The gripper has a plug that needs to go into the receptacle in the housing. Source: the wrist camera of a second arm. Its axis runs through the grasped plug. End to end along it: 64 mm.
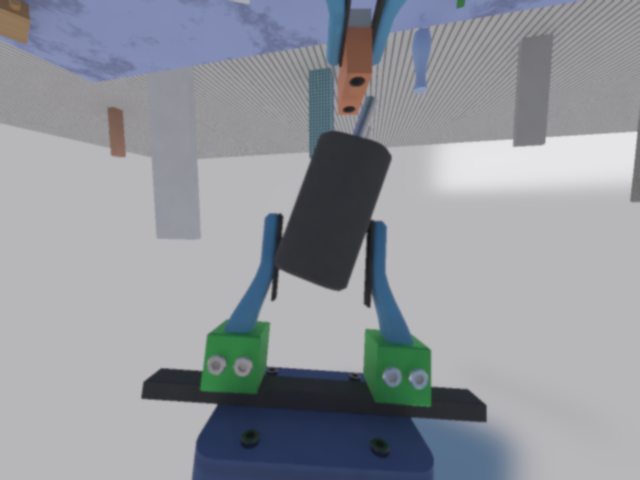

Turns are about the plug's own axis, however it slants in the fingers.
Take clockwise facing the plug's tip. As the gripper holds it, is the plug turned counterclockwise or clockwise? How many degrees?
10 deg clockwise
